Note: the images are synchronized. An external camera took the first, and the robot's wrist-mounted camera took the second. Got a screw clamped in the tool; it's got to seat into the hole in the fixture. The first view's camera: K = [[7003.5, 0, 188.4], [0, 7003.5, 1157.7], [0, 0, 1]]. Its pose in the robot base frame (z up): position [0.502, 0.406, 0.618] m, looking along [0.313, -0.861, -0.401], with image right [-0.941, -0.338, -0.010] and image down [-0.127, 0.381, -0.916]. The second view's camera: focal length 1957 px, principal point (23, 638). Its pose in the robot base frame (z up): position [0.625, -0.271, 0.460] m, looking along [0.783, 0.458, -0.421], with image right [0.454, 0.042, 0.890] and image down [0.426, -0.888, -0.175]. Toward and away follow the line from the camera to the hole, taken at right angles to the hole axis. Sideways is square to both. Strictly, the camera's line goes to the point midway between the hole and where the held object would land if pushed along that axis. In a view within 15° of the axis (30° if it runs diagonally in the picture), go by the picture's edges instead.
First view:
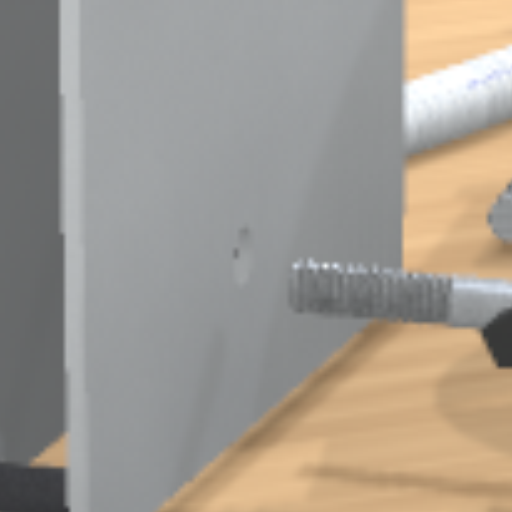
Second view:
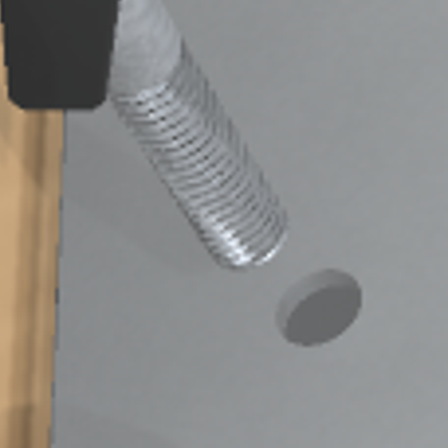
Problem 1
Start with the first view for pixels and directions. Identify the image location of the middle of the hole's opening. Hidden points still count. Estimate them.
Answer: (243, 256)
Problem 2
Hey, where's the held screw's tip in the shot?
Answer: (296, 286)
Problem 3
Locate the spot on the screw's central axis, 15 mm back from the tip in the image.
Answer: (447, 300)
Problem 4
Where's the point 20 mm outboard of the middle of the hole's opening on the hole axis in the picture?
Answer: (444, 274)
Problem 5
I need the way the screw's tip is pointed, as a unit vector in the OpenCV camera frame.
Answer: [-0.94, -0.13, 0.31]
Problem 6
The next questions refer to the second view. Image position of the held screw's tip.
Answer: (250, 237)
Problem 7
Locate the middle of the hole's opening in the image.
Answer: (318, 307)
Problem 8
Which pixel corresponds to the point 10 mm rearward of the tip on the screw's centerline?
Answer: (183, 130)
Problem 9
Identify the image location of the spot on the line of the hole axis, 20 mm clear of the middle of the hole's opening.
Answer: (188, 92)
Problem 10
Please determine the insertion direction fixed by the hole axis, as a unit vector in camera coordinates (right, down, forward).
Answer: [0.45, 0.43, 0.78]
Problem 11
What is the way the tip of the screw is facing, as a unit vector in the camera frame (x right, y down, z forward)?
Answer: [0.45, 0.43, 0.78]
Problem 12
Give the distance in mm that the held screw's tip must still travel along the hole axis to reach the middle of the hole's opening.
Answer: 6 mm
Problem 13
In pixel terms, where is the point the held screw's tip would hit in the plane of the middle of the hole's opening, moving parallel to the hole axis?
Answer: (285, 294)
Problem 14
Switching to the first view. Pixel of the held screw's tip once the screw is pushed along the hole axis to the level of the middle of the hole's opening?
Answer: (237, 281)
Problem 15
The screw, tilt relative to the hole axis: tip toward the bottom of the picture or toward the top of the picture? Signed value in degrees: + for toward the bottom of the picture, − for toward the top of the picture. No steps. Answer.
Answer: 0.0
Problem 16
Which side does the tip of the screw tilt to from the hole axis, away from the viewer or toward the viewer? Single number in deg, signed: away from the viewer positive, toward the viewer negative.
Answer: 0.0
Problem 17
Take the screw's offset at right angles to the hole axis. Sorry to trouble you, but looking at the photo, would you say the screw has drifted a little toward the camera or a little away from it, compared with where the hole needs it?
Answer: toward
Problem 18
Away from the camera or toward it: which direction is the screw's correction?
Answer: Away from the camera.
